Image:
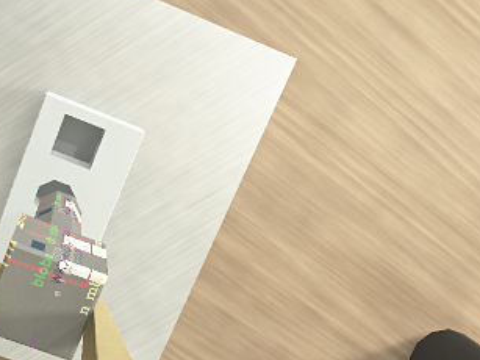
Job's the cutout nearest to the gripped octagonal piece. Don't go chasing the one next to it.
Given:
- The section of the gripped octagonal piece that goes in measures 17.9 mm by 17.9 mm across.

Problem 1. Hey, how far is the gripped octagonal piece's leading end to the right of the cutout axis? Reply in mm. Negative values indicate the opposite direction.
+3
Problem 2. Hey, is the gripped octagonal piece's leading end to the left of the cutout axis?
no
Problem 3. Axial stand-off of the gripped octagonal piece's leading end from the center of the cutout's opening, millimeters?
Hard to tell from nearly end-on: about 4 to 30 mm. A look from the side would settle it.
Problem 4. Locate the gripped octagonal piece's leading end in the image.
x=58, y=212
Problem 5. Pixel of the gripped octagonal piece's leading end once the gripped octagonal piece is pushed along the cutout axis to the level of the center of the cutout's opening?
x=60, y=200
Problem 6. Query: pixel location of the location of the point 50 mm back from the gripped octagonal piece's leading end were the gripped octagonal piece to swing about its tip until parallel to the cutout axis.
x=52, y=249
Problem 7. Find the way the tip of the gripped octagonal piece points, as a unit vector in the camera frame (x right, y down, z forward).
[-0.02, -0.26, 0.96]
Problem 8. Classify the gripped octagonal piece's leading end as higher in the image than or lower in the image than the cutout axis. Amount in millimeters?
0 mm
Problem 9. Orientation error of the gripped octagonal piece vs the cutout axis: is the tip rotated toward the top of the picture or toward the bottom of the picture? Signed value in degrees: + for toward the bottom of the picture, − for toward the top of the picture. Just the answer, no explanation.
-2
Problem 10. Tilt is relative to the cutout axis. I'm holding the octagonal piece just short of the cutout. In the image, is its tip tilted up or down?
Up
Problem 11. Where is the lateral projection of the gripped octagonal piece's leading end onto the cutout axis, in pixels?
x=52, y=214
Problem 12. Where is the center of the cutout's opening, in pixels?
x=55, y=201
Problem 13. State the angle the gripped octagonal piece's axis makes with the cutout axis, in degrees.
2°
